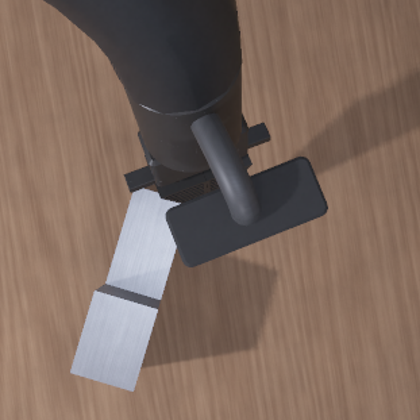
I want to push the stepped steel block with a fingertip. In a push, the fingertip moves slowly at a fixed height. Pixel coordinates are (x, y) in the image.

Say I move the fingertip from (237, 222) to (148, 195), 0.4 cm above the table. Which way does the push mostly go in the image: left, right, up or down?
left

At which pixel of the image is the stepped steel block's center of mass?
(124, 315)

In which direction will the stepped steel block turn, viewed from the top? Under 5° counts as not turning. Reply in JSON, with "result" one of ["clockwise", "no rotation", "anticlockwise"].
{"result": "anticlockwise"}
